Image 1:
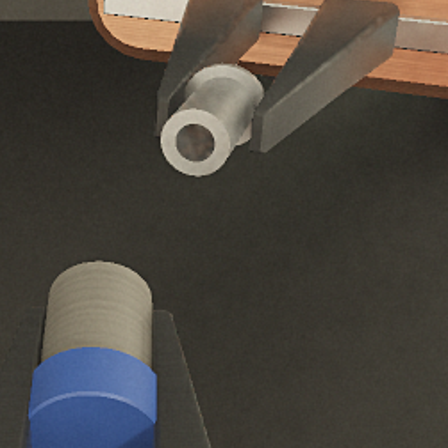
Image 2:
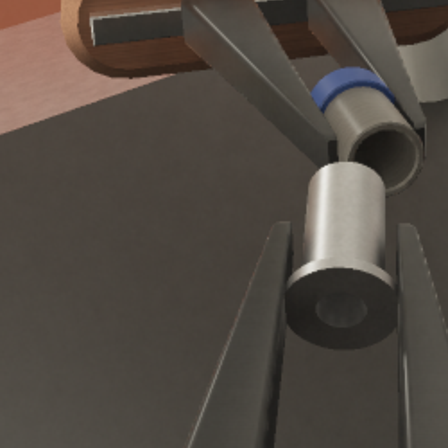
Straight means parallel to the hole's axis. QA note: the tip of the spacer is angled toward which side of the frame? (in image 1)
Left
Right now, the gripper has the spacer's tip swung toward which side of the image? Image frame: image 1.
Left
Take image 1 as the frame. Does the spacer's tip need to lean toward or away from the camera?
It needs to lean away from the camera.
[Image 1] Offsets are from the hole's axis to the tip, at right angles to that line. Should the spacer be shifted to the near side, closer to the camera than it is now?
No
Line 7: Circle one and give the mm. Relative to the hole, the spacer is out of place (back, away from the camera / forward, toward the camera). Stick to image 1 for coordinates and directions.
Forward, toward the camera, 10.4 mm
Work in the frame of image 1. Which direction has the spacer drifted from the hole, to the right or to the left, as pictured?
It has drifted to the right.
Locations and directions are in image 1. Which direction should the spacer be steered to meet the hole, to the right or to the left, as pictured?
It should be steered to the left.
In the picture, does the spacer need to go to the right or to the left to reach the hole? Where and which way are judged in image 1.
It needs to go to the left.
